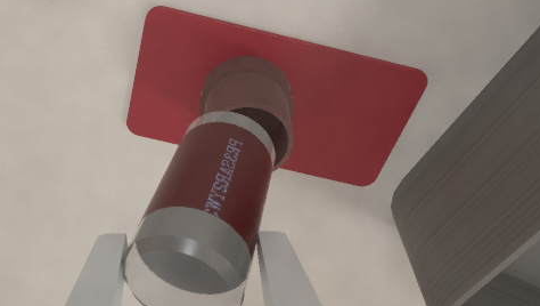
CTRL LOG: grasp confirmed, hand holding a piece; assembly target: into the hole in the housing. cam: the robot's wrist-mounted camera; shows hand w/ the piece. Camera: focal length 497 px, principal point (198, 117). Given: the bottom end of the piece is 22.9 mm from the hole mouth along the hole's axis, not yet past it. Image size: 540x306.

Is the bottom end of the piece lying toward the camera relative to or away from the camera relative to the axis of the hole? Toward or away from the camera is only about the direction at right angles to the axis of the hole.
toward

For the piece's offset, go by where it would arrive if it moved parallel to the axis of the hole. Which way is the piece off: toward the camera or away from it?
Toward the camera, 14.2 mm.

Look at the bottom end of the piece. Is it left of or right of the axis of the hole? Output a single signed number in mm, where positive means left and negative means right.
5.3

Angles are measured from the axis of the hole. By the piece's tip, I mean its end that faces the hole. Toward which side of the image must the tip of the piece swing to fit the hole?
Left

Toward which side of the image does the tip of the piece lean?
Right
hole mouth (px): (247, 142)
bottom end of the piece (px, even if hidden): (229, 147)
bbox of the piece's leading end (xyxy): [192, 113, 268, 178]
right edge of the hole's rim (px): (288, 142)
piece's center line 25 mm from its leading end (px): (208, 206)
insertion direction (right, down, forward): [0.07, -0.52, 0.85]
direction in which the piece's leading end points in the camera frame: [0.26, -0.52, 0.82]
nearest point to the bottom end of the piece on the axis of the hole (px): (248, 186)
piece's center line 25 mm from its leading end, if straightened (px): (228, 207)
